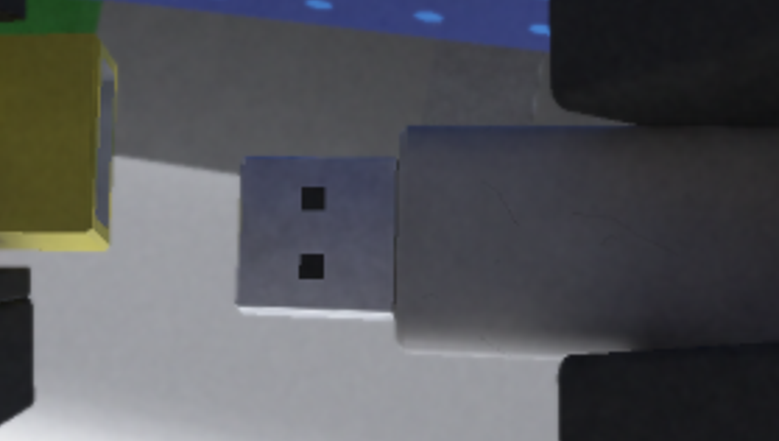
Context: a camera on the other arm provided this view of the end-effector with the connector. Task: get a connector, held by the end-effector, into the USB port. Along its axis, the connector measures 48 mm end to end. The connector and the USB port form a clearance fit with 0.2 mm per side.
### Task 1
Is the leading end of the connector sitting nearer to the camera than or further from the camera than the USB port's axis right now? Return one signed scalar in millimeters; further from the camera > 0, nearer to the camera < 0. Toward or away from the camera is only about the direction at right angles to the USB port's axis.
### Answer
6.5
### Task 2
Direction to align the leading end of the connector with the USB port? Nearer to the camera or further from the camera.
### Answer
Nearer
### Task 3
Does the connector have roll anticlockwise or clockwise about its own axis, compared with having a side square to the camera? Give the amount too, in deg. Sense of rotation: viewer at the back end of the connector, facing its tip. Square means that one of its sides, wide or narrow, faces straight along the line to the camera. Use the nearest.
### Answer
Clockwise, 9°
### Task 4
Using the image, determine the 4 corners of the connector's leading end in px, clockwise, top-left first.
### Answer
(240, 155), (247, 167), (241, 314), (234, 307)
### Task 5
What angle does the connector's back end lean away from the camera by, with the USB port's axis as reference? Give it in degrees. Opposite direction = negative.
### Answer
-1
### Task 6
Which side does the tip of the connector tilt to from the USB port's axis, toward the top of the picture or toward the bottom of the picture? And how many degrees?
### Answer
Up, 1°
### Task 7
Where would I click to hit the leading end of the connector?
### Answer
(241, 235)
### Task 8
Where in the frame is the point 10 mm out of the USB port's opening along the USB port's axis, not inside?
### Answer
(236, 143)
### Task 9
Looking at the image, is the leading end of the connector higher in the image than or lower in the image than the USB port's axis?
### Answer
Lower
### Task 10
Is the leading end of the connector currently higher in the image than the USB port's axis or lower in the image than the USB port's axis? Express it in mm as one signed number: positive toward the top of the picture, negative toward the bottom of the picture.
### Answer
-7.1
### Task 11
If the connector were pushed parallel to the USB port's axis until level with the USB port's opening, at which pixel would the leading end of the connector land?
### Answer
(120, 234)
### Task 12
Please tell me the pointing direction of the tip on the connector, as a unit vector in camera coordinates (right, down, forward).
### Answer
[-0.96, -0.02, 0.28]
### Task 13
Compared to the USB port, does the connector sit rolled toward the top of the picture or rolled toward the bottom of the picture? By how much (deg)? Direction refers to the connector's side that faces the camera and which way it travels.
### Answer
Down, 1°
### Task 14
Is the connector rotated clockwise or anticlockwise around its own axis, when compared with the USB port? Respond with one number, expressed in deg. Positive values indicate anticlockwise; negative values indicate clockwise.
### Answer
1
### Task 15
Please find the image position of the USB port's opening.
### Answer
(105, 144)
